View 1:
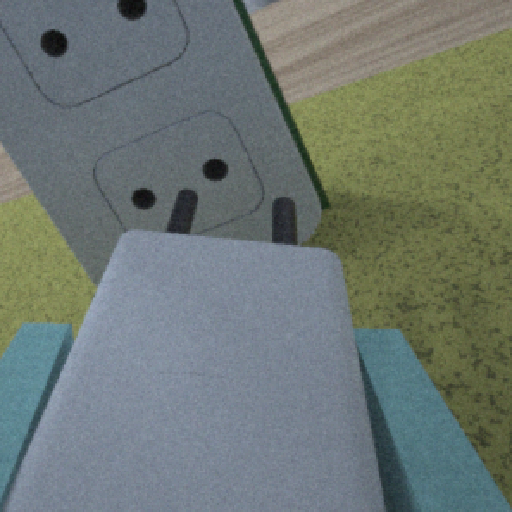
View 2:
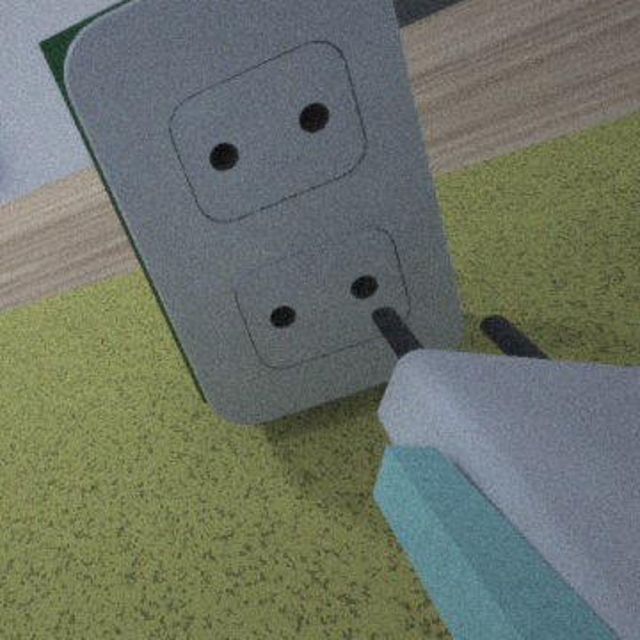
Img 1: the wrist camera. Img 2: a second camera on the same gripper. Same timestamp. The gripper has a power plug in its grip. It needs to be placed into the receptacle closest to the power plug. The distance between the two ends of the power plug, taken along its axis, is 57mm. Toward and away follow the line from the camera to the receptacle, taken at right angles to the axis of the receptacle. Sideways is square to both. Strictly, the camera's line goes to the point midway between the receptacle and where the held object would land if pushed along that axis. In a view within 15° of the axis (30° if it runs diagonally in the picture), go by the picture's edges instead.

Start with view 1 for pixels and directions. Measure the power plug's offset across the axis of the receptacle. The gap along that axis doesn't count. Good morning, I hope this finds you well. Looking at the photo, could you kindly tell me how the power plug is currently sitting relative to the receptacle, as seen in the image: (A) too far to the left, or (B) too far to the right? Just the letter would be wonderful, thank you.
B
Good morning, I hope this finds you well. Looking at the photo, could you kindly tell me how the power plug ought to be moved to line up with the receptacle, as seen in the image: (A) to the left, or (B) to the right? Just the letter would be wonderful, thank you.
A
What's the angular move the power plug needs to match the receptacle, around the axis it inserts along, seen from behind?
25 degrees counterclockwise
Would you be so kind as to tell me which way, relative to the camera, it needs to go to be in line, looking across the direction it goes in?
Away from the camera
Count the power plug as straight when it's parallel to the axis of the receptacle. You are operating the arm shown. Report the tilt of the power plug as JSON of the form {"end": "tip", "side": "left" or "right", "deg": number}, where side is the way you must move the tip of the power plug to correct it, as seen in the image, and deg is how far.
{"end": "tip", "side": "left", "deg": 7}
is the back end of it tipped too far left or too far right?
left
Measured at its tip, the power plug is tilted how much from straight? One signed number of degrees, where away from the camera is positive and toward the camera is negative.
-8°
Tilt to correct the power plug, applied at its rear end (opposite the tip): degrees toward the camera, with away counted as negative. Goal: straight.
8°
